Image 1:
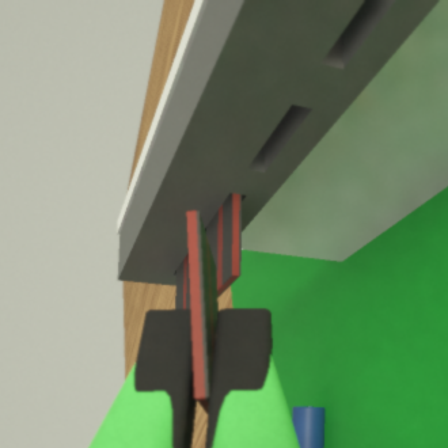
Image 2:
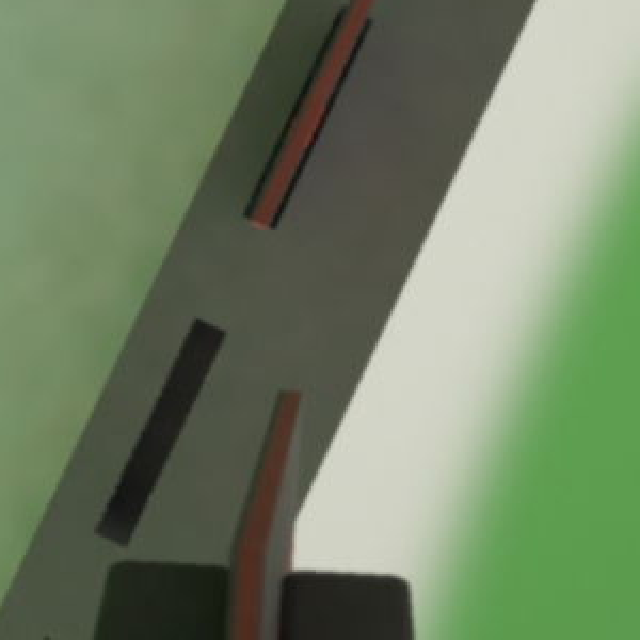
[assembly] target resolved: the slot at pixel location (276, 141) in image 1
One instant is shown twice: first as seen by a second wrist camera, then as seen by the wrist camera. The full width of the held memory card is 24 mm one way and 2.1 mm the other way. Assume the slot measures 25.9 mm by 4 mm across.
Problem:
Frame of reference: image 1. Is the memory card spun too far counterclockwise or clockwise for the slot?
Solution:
Counterclockwise

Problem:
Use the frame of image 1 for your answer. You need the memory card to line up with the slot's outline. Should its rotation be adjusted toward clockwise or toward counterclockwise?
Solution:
It should be adjusted toward clockwise.

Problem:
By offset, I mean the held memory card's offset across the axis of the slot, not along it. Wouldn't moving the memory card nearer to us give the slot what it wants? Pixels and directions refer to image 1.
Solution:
No

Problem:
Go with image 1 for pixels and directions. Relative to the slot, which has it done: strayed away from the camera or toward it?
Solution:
toward

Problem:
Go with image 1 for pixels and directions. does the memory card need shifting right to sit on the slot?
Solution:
yes

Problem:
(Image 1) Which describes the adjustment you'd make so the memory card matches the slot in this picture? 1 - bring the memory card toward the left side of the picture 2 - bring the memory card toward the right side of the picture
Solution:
2

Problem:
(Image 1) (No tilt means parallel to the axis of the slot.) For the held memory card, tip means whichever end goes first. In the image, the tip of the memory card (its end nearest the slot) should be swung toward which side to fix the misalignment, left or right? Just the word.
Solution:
right

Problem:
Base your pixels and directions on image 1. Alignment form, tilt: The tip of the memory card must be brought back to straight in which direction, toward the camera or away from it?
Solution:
The tip must be brought back 5° toward the camera.
